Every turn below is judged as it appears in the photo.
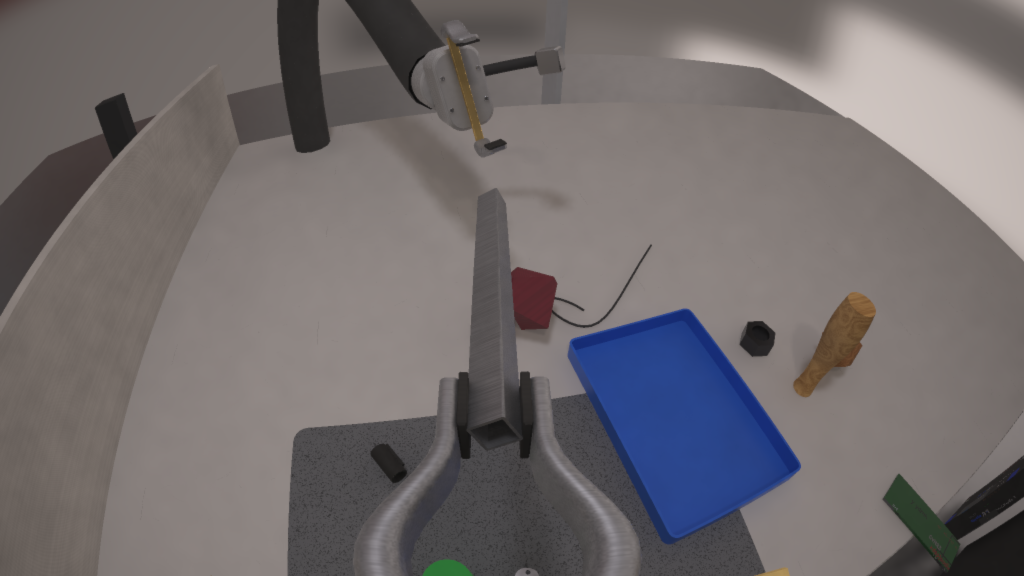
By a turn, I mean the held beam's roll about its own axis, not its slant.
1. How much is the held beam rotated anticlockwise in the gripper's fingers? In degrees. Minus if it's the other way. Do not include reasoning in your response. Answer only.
28
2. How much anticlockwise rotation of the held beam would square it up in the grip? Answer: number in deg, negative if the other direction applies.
-28
